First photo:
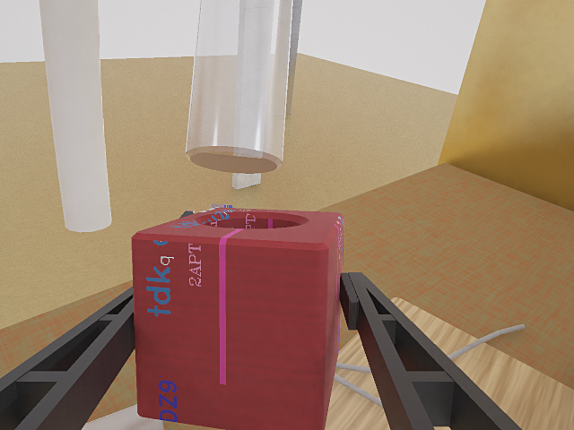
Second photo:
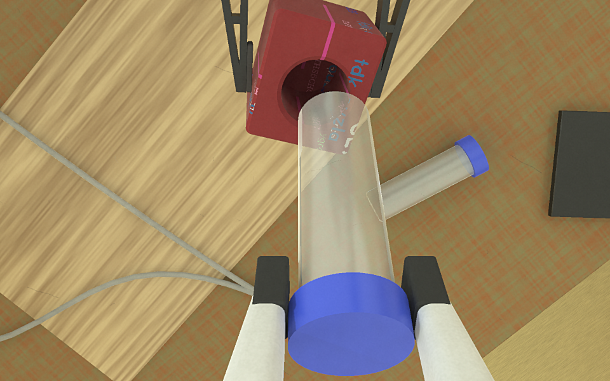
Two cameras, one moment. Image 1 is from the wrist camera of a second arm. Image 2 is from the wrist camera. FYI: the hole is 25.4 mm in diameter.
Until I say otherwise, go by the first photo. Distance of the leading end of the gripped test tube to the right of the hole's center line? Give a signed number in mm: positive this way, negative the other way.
-4.6
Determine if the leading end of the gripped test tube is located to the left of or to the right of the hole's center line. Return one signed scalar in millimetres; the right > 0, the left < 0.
-4.6
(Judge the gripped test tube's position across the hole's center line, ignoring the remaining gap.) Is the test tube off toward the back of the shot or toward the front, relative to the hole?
Toward the back
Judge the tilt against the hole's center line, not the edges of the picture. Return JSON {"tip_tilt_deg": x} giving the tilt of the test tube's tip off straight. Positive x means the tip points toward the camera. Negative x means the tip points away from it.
{"tip_tilt_deg": 14.7}
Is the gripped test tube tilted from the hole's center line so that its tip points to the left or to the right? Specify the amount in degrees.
4.1° left
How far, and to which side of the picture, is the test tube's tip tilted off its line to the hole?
4.1° to the left
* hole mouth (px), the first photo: [252, 219]
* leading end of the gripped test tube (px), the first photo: [234, 163]
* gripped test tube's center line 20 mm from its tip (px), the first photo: [240, 89]
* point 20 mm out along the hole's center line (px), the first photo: [252, 138]
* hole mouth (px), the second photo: [316, 95]
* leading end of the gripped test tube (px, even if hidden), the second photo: [333, 119]
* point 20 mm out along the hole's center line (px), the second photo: [322, 116]
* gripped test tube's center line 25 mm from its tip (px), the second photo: [337, 168]
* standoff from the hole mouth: 13.8 mm
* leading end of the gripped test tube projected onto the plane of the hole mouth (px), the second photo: [329, 104]
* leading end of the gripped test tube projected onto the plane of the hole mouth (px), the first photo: [234, 216]
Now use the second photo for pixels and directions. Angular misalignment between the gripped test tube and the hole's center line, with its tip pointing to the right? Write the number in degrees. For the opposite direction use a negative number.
7.8
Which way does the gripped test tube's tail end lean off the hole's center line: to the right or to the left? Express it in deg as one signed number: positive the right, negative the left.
-7.8
